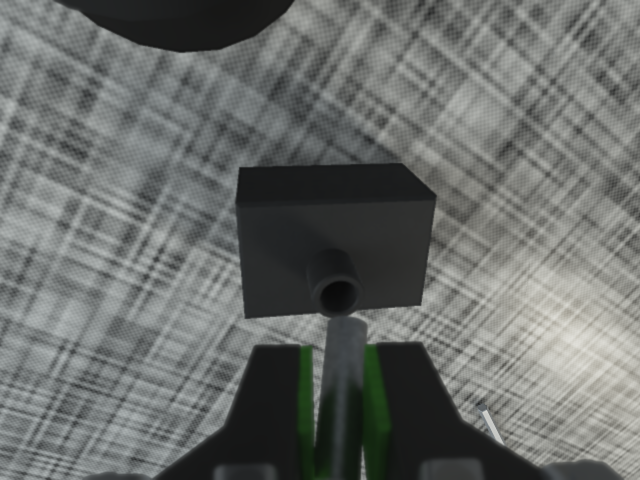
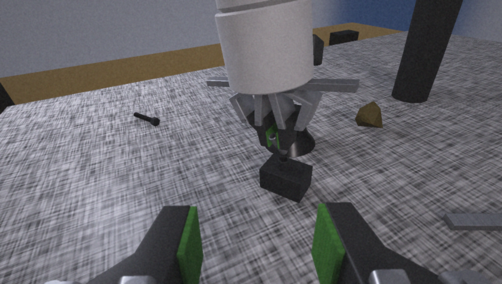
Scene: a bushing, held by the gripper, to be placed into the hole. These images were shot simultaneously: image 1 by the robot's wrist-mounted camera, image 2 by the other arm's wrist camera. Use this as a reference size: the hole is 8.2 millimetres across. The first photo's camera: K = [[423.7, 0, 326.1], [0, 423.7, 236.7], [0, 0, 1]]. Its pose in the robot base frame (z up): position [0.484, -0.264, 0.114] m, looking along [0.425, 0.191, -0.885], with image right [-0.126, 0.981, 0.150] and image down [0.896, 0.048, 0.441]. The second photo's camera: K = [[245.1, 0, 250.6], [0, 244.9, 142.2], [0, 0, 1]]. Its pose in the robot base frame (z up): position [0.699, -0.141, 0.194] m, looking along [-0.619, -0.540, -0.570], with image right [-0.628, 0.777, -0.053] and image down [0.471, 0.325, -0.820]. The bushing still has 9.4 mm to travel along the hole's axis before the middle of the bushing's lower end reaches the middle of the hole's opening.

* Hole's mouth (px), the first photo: (339, 297)
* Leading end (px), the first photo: (347, 325)
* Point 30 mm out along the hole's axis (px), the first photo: (373, 408)
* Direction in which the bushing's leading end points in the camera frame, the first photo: [0.10, -0.80, 0.59]
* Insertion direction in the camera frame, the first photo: [-0.15, -0.44, 0.88]
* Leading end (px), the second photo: (283, 151)
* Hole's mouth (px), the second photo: (283, 158)
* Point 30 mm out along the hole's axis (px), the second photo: (284, 133)
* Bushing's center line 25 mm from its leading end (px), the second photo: (273, 137)
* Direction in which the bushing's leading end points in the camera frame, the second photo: [0.48, 0.53, 0.70]
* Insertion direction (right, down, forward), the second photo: [0.05, 0.82, 0.57]
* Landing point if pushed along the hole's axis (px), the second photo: (283, 158)
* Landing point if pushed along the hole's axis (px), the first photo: (339, 298)
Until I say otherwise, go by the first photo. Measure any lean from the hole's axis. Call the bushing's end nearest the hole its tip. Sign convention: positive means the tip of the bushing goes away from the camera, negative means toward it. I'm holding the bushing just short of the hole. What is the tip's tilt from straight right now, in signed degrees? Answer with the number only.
-24
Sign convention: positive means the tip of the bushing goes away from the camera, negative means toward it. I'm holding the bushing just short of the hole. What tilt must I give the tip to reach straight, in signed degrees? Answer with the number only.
24
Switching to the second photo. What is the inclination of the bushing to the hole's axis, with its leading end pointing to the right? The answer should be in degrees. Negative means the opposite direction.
23
